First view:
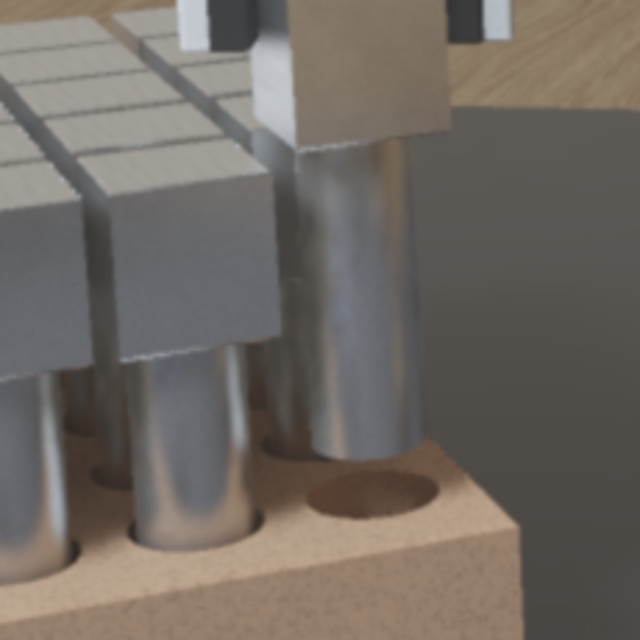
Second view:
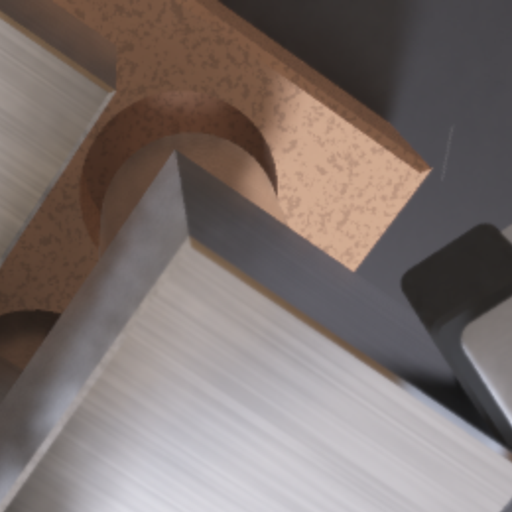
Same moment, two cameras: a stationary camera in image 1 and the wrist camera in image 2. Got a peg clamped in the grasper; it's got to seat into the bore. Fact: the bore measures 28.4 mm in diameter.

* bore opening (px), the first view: (372, 494)
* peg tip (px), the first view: (369, 439)
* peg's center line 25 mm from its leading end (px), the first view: (363, 325)
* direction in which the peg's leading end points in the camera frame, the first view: [0.03, 0.98, 0.17]
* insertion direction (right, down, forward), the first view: [0.03, 0.98, 0.17]
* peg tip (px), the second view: (189, 222)
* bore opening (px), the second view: (178, 192)
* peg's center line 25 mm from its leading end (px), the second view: (197, 269)
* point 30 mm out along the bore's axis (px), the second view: (186, 243)
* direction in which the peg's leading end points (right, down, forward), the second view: [0.04, -0.41, 0.91]
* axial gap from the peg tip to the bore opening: 1.3 cm
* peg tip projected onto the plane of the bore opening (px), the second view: (185, 202)
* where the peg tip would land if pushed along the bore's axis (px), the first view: (372, 497)
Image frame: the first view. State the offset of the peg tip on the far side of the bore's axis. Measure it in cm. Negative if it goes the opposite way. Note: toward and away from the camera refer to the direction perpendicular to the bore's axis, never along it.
-0.2
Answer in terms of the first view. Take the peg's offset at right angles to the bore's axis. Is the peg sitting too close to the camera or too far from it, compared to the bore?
Too close
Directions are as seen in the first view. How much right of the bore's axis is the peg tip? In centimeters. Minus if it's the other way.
0.0
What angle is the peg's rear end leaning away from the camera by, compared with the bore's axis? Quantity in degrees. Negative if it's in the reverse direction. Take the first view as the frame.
0
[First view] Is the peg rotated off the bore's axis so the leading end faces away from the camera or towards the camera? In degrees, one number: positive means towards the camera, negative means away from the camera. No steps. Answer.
0
